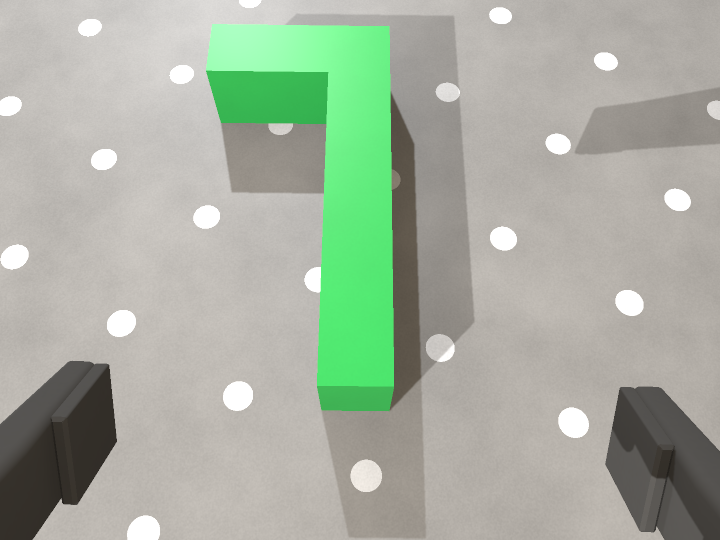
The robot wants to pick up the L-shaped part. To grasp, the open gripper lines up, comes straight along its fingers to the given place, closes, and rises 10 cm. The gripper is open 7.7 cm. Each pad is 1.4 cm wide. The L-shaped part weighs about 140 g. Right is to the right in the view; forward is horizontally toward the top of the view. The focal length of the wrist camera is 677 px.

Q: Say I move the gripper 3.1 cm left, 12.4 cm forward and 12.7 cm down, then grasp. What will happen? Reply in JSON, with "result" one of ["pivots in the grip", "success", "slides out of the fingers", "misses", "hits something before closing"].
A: {"result": "hits something before closing"}

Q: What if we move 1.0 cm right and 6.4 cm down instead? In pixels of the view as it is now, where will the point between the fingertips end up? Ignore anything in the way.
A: (398, 475)

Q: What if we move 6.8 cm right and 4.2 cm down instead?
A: (683, 459)

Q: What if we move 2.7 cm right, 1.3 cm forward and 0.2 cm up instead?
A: (531, 330)

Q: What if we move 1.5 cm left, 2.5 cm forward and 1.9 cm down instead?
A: (282, 308)
